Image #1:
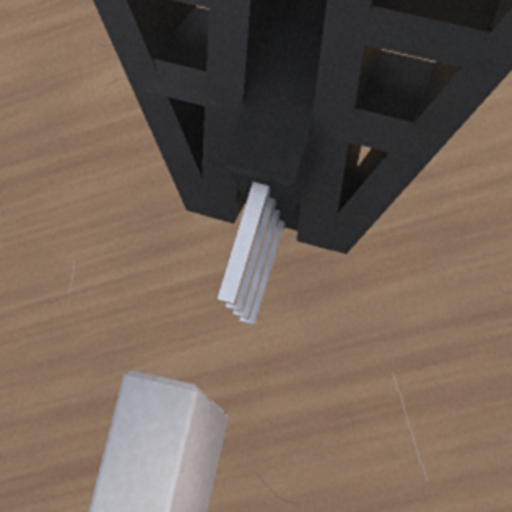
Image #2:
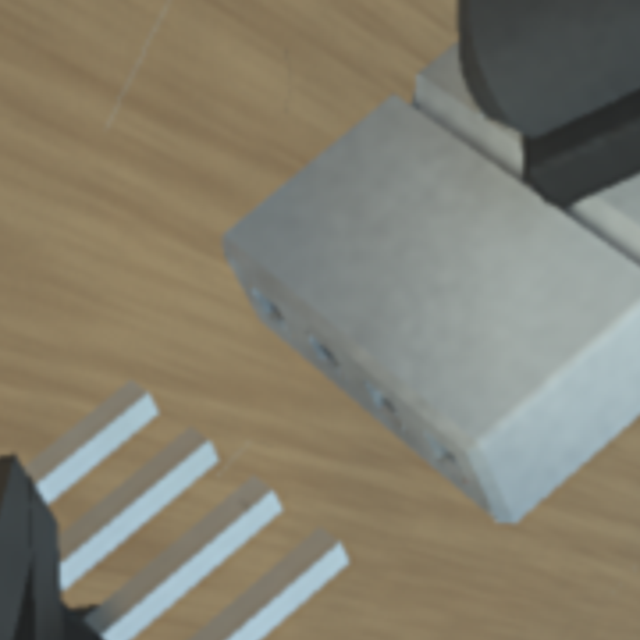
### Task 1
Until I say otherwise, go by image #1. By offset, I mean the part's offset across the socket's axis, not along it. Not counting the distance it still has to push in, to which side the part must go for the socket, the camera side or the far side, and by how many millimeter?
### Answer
To the far side, 2 mm.
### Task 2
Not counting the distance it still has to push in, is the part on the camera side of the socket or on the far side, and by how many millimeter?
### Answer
On the camera side, 2 mm.
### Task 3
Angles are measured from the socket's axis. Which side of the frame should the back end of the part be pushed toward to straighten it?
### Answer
Left
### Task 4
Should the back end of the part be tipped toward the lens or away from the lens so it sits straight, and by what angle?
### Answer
Away from the lens, 4.3°
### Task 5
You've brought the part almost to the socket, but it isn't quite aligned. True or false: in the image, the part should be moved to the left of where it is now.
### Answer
True
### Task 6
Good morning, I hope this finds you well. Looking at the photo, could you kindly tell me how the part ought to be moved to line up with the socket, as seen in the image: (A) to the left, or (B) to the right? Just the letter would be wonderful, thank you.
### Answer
A
